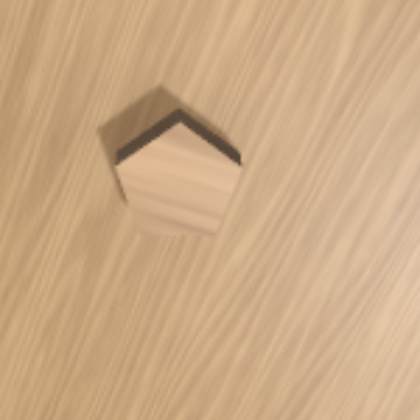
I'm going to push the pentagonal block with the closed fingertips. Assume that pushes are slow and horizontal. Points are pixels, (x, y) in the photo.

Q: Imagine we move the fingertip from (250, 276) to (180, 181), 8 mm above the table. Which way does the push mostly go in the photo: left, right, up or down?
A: up

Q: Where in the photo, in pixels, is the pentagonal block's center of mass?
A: (178, 178)

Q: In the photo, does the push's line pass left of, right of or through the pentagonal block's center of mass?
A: Through it

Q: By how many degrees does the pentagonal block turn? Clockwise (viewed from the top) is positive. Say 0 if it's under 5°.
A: 0
